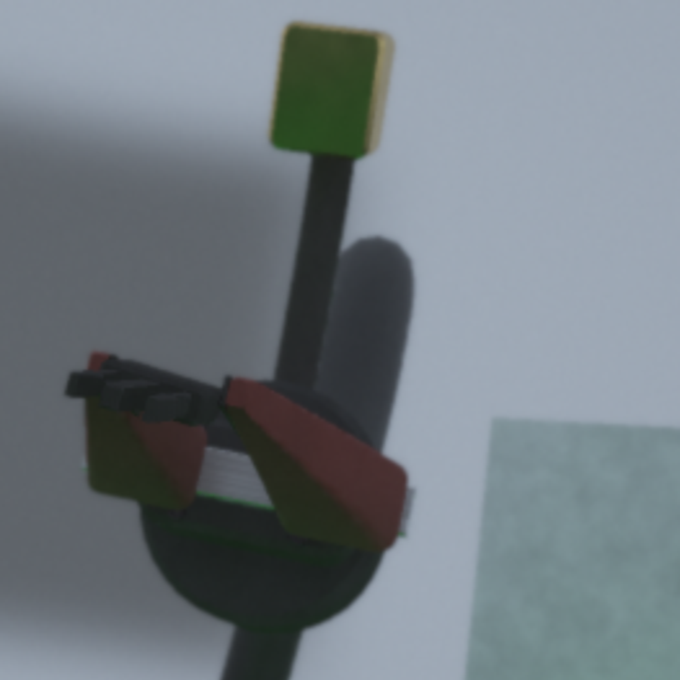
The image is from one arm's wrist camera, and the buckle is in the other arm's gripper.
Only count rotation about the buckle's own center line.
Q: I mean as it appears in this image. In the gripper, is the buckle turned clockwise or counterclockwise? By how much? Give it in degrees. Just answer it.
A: Clockwise, 7°
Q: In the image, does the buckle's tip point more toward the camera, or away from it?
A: Toward
